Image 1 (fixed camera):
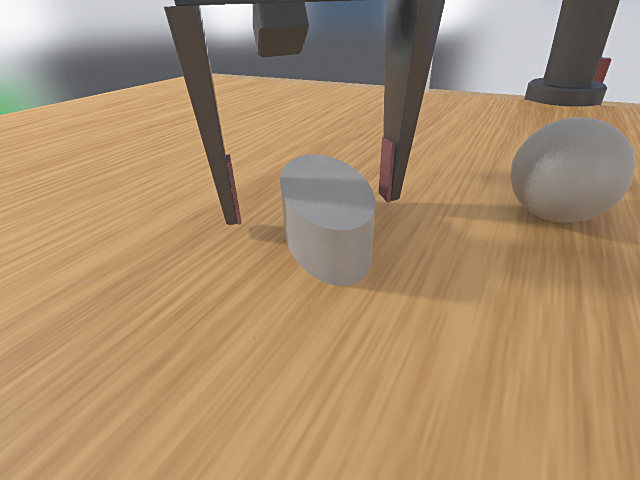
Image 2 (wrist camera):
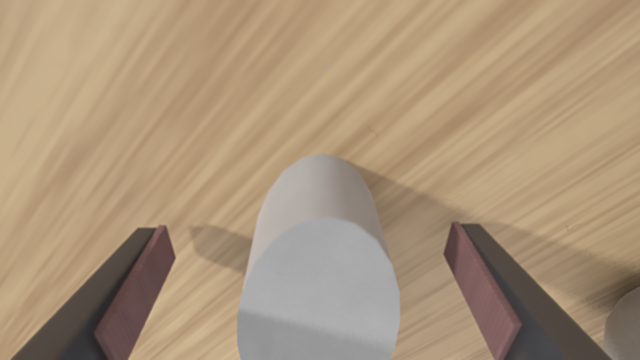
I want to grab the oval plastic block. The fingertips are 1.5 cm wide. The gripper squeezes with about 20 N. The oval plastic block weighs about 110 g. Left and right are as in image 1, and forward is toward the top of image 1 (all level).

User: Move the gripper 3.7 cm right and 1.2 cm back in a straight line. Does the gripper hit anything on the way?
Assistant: Yes
